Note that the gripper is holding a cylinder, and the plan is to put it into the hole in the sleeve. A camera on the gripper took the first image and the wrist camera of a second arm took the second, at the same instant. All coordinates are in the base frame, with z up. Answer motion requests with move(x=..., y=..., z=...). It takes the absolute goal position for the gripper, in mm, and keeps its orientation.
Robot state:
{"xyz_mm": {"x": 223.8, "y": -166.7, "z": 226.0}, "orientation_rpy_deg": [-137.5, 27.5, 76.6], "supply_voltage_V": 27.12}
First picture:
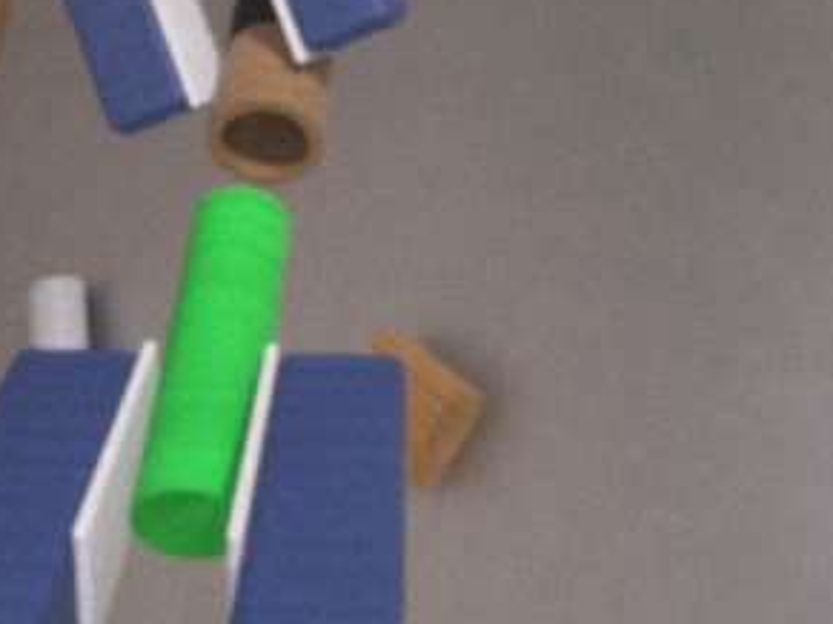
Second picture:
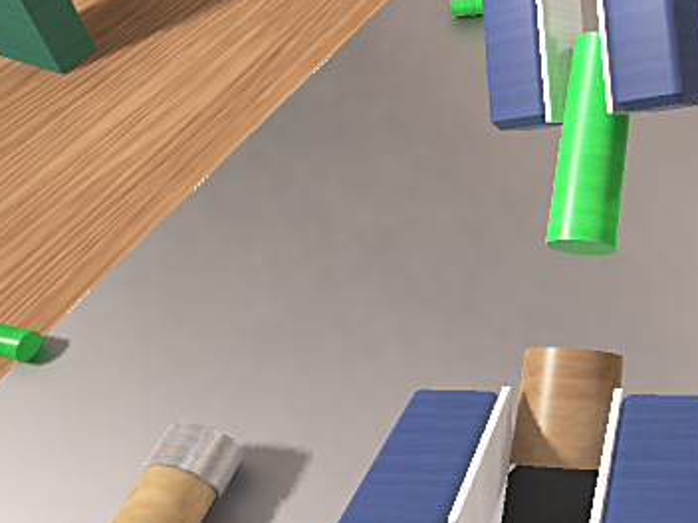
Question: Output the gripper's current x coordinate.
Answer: 223.8
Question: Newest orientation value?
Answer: [-137.5, 27.5, 76.6]
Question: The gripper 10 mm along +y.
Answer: move(x=223.8, y=-156.7, z=226.0)
